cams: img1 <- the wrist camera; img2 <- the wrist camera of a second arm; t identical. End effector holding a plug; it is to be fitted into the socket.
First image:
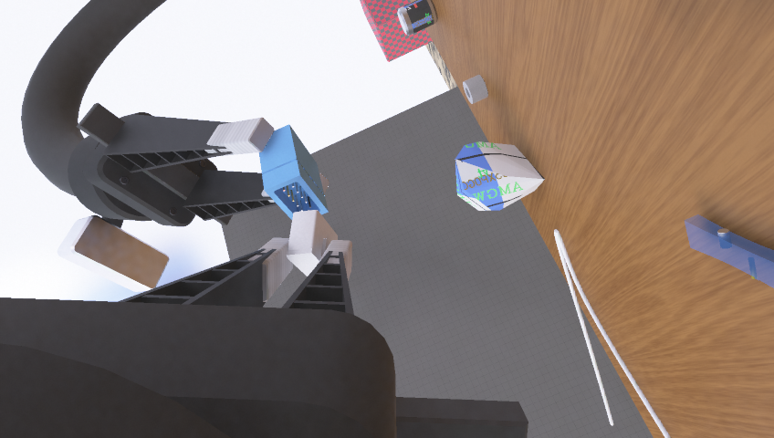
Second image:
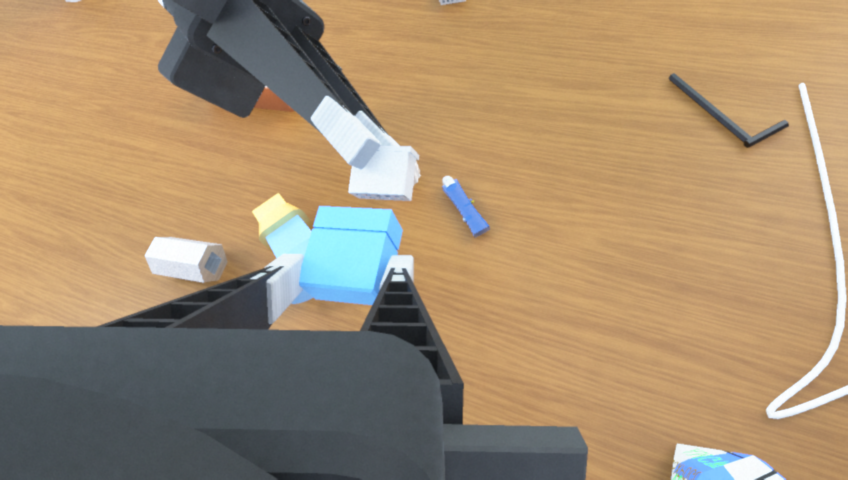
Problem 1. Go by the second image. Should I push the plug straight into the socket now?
Not yet. Swing the plug's tail end 6.6 degrees to the right and 17.0 degrees further from the camera, pivoting on its leading end. Move the plug 5.0 mm to the left and 3.1 mm nearer to the camera. Then guide it straight in.

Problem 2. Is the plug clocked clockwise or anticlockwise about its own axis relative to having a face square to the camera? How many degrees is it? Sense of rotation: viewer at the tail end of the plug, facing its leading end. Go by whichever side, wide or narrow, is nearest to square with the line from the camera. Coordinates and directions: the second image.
23.2 degrees clockwise

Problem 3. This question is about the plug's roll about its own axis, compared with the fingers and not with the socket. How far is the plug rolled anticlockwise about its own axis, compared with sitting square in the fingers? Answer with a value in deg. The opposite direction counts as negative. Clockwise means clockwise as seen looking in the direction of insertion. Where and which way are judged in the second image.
+16.0

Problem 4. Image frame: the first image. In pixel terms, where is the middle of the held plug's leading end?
[316, 224]

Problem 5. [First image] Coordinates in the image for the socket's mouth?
[298, 201]

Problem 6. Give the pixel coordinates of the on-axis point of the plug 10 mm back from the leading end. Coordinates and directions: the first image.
[313, 245]

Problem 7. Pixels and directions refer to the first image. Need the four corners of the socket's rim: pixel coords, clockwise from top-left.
[272, 191], [297, 181], [321, 211], [299, 220]

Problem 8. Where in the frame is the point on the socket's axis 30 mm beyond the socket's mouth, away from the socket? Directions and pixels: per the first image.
[309, 259]

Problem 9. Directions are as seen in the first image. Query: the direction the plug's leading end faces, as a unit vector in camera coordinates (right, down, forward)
[0.03, -0.87, 0.49]

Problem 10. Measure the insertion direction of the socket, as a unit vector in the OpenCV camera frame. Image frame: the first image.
[-0.26, -0.78, 0.56]

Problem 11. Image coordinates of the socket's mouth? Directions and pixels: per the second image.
[361, 218]

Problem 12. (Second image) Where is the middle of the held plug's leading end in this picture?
[380, 196]

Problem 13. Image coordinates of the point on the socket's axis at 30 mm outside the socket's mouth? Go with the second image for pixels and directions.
[377, 155]

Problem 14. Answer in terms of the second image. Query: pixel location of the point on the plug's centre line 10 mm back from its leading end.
[383, 173]

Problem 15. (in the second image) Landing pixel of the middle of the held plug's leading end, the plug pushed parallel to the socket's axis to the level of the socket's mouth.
[373, 224]

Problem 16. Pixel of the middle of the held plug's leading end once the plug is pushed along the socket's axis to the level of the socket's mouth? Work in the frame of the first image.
[311, 201]

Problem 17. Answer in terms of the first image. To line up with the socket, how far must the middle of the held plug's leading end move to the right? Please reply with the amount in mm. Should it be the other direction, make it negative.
-5.7

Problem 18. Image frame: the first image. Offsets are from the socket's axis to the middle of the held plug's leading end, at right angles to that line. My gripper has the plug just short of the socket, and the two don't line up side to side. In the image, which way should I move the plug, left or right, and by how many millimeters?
Left, 5.7 mm

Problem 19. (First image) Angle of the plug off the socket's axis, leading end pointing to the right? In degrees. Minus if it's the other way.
+16.9

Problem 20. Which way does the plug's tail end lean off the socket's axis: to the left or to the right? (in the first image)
left
